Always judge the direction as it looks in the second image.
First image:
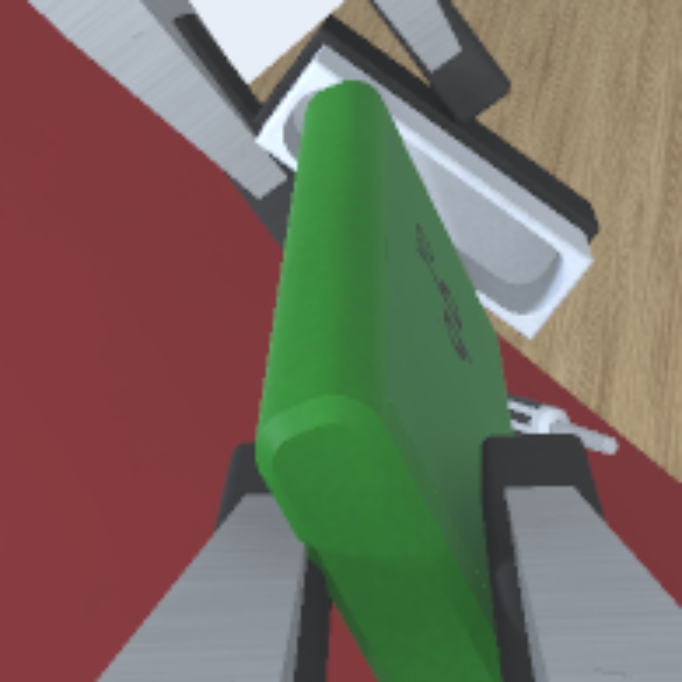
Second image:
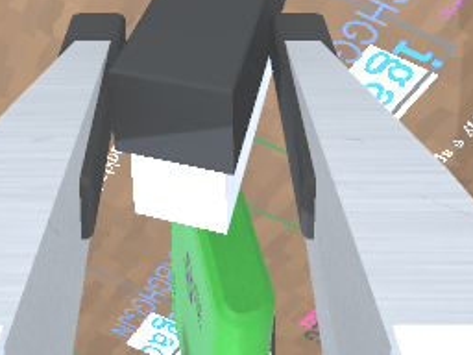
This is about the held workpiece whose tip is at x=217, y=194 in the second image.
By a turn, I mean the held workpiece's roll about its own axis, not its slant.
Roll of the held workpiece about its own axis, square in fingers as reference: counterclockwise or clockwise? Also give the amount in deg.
Clockwise, 22.8 degrees
